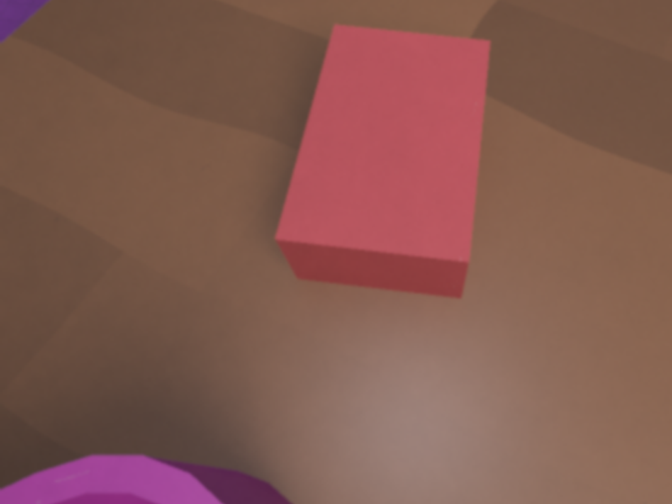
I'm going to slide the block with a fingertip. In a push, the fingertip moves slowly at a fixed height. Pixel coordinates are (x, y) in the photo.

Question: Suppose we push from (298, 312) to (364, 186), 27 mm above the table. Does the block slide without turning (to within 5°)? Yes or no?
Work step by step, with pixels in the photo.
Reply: In the photo, it goes mostly up.
The center of mass is at (395, 157). Projected to the push's height, it's at (394, 138).
The push's line passes through the center of mass.
Pushing up, through the center of mass, slides it with almost no turn.
Answer: Yes
